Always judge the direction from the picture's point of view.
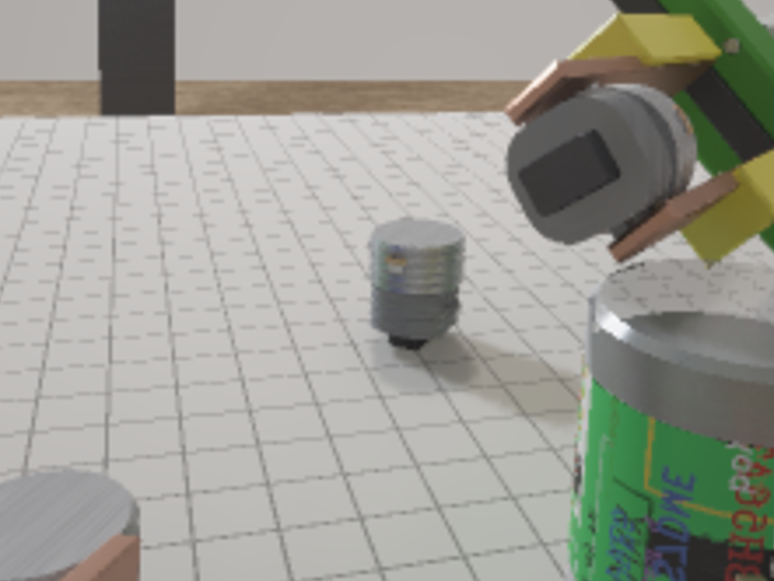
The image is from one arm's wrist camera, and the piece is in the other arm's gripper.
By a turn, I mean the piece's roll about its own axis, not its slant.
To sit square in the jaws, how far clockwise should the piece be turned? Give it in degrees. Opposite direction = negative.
-10

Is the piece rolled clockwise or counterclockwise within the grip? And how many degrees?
clockwise, 10°

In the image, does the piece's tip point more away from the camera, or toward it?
toward
